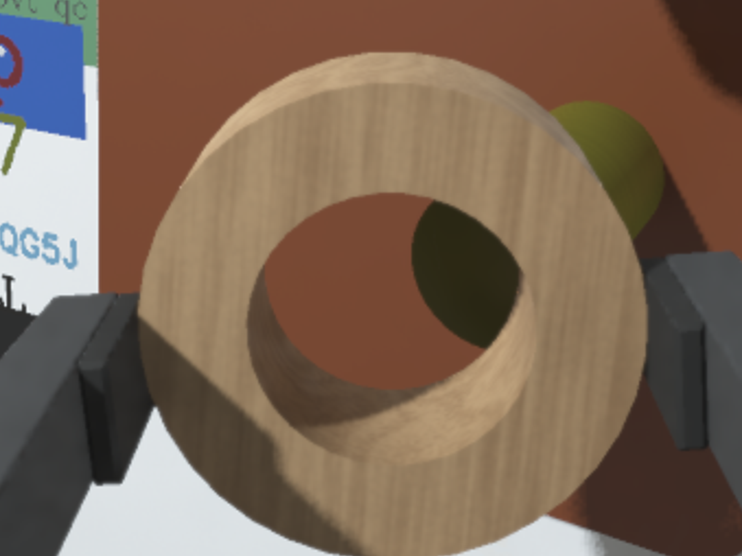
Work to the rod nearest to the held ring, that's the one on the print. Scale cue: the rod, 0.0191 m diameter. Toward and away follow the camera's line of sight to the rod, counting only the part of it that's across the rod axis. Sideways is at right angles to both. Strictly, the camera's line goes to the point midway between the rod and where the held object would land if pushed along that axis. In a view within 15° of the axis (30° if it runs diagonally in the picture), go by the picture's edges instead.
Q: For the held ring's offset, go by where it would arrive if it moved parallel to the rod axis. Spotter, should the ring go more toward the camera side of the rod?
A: Yes

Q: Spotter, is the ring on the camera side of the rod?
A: No

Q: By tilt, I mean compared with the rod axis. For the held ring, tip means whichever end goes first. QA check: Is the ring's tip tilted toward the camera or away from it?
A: The tip is tilted 20° away from the camera.

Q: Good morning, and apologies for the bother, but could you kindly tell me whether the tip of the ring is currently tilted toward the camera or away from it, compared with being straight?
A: Away

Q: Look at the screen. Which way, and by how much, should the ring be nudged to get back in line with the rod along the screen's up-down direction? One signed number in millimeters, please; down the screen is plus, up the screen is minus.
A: +6.7 mm

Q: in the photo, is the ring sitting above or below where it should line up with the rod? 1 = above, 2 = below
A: 1

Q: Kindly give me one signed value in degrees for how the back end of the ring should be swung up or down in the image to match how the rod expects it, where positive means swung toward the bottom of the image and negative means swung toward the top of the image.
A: -16°

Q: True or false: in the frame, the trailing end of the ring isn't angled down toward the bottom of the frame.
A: False
